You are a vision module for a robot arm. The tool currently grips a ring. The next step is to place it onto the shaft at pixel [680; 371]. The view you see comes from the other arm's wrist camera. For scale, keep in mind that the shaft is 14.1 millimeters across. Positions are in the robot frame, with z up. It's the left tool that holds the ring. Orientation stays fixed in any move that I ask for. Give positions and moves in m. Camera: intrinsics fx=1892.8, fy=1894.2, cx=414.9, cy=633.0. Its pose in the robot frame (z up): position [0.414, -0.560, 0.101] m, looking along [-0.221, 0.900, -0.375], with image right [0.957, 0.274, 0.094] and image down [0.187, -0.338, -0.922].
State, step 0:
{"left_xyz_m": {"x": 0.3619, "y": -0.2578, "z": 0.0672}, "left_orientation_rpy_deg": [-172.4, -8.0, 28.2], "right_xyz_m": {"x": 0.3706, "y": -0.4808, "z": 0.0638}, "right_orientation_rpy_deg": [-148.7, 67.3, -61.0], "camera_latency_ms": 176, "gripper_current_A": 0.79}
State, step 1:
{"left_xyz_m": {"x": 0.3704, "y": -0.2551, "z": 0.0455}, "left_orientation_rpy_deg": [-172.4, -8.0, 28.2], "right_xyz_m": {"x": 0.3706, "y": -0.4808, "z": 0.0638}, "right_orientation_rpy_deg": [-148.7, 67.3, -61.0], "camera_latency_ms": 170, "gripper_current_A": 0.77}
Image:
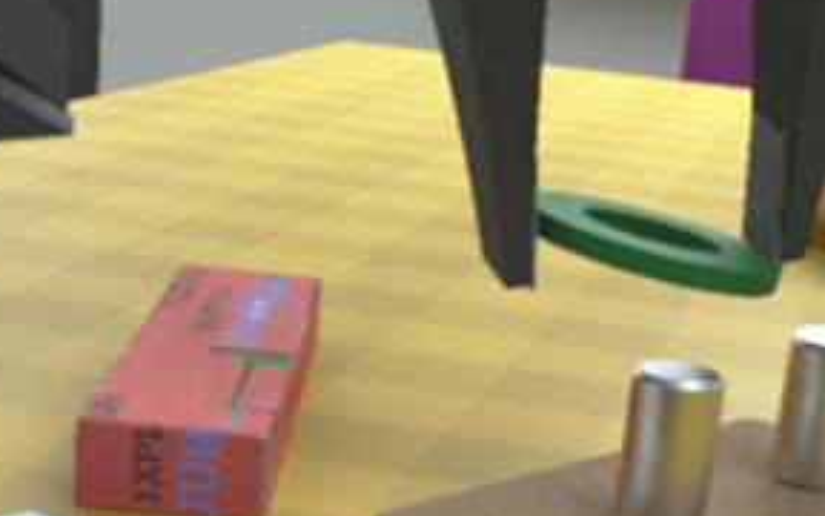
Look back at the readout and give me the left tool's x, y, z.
{"x": 0.3704, "y": -0.2551, "z": 0.0455}
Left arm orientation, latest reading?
[-172.4, -8.0, 28.2]
